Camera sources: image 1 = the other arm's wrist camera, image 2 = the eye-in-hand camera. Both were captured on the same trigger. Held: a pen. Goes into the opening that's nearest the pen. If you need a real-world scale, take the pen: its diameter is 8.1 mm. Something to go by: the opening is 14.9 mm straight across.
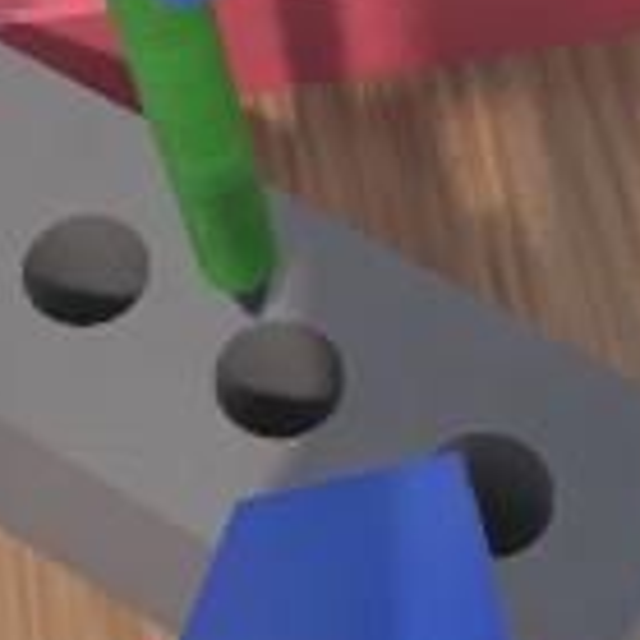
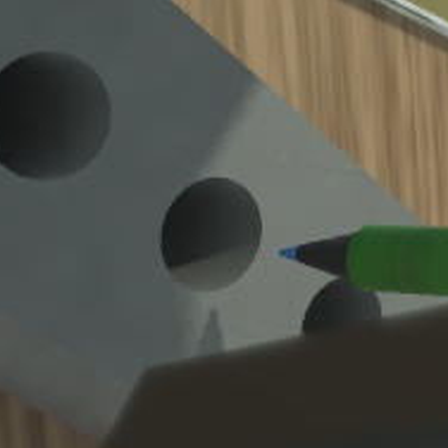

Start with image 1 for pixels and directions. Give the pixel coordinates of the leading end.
(258, 319)
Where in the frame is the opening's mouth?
(279, 378)
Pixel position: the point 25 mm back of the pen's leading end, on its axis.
(222, 203)
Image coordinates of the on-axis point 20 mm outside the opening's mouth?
(270, 292)
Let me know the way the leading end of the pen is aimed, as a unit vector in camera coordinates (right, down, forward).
[0.10, 0.43, 0.90]
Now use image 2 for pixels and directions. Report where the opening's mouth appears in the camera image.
(213, 234)
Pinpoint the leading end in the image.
(281, 252)
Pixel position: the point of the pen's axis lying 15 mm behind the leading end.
(374, 257)
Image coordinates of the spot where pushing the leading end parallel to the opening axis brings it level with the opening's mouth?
(224, 246)
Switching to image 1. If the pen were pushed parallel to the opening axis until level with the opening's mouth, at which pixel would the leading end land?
(264, 364)
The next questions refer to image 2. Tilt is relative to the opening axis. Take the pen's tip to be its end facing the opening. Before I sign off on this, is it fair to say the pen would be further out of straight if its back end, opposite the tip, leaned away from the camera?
Yes
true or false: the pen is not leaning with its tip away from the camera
true
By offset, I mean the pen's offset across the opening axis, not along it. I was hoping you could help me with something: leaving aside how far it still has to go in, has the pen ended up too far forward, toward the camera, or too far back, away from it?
back
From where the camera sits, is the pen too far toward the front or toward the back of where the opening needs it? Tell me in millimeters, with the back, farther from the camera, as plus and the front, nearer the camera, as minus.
+1.9 mm
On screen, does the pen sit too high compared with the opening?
No
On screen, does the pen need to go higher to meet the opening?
Yes
